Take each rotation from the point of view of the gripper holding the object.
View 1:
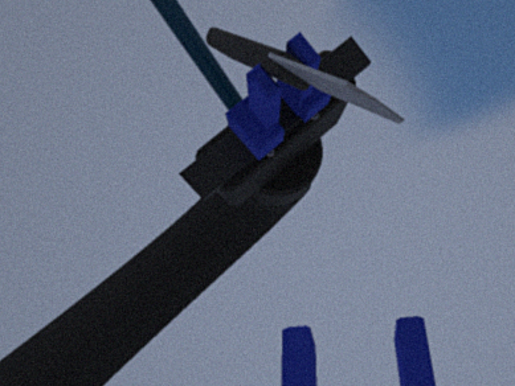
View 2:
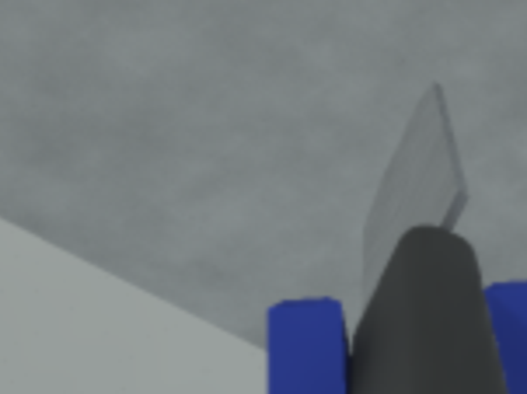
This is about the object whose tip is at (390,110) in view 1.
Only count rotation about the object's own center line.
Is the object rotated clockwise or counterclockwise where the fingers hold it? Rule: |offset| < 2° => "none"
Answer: Clockwise

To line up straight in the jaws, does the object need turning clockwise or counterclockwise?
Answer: Counterclockwise

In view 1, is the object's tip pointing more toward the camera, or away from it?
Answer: Toward
